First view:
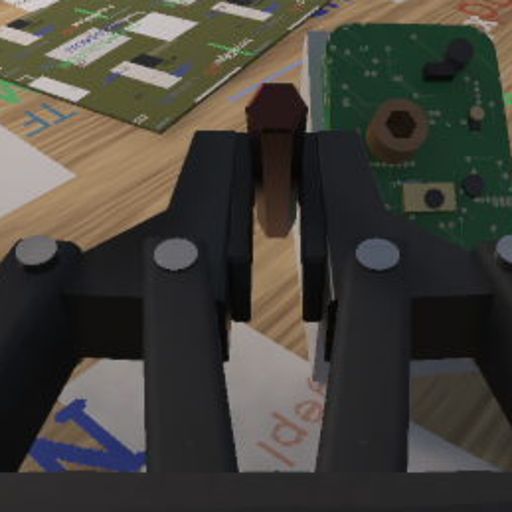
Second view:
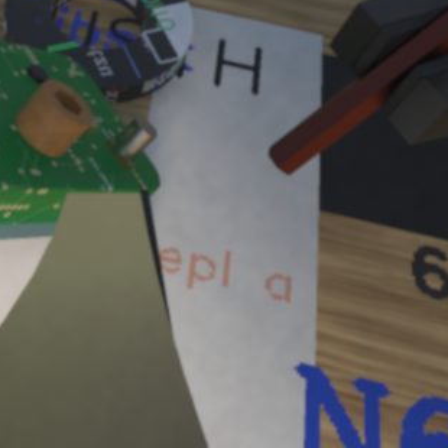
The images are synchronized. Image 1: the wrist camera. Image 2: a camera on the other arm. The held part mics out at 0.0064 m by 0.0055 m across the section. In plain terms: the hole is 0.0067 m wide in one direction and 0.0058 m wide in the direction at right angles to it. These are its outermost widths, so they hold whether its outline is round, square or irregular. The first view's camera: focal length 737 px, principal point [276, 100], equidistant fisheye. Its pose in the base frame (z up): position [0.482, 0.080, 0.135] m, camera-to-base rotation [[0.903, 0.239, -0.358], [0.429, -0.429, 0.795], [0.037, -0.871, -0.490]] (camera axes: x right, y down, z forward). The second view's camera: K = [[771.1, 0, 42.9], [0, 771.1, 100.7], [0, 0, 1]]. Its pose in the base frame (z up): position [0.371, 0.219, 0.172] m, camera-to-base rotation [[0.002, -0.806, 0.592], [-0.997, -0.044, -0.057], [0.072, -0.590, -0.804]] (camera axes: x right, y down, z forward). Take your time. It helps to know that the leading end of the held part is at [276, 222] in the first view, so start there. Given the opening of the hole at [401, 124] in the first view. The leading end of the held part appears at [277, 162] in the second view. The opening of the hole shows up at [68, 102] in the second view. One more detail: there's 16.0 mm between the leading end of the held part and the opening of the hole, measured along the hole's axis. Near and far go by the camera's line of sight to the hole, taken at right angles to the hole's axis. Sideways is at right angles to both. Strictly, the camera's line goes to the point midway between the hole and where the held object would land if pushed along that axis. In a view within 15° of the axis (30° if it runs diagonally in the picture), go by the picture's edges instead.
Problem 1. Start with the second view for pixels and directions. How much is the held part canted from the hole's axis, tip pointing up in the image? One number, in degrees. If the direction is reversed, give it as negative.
4
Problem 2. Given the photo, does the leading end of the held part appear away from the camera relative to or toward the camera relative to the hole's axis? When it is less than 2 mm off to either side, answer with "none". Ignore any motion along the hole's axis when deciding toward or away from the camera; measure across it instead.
Away
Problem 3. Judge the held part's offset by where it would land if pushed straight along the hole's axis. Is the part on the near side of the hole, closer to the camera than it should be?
No
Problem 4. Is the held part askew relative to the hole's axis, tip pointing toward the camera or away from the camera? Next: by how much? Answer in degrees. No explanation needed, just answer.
Away, 1 degree
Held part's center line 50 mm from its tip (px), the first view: [276, 115]
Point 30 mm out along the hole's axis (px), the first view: [440, 61]
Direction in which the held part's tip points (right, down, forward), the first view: [0.00, 0.37, 0.93]
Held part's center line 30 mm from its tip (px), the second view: [420, 51]
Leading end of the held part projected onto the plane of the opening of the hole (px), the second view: [215, 217]
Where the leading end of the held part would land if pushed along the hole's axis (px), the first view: [271, 240]
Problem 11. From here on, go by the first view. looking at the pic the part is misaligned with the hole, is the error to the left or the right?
to the left
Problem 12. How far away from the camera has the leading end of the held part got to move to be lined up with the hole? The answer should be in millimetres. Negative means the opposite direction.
34
